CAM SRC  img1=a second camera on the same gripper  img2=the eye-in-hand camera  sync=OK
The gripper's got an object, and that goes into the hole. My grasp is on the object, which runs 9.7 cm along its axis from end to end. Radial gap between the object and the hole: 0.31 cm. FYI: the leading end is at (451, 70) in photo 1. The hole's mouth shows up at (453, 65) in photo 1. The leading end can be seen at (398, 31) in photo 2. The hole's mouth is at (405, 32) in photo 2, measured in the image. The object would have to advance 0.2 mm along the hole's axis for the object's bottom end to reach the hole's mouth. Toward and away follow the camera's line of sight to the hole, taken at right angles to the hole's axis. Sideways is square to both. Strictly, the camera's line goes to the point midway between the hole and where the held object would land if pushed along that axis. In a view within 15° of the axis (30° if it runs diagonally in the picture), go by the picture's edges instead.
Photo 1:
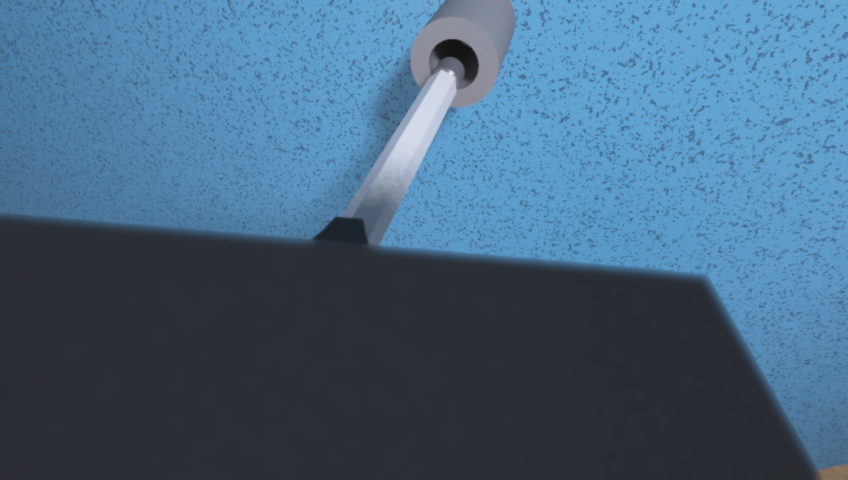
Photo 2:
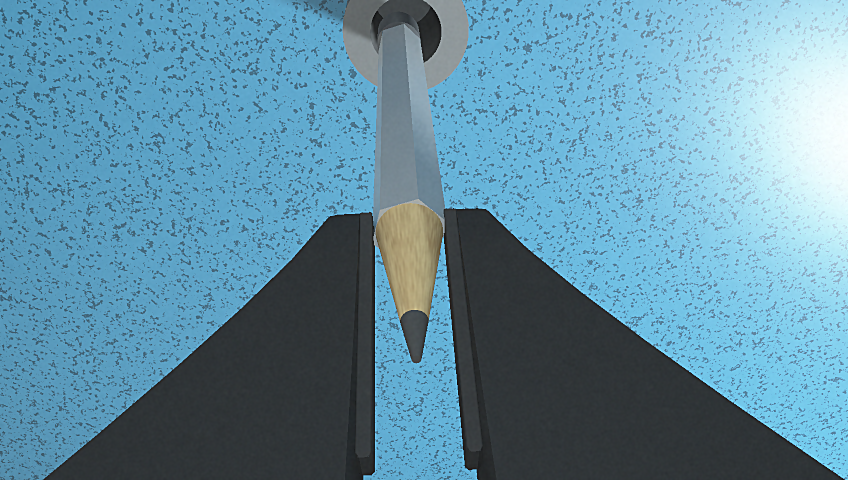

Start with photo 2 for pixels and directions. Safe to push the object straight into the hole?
Yes. It's lined up and straight, so push it straight in.
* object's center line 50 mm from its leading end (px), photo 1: (396, 167)
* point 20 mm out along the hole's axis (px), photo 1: (435, 96)
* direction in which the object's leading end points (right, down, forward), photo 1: [0.27, -0.66, 0.70]
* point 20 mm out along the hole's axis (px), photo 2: (408, 63)
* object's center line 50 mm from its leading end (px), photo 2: (403, 129)
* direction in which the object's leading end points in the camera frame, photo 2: [-0.05, -0.53, 0.85]
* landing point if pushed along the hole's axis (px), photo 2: (398, 31)
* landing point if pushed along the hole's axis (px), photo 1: (451, 70)
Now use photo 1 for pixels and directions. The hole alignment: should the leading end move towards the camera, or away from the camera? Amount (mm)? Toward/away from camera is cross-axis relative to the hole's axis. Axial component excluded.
towards, 2 mm
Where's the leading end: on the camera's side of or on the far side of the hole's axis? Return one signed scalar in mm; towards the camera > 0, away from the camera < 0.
-2
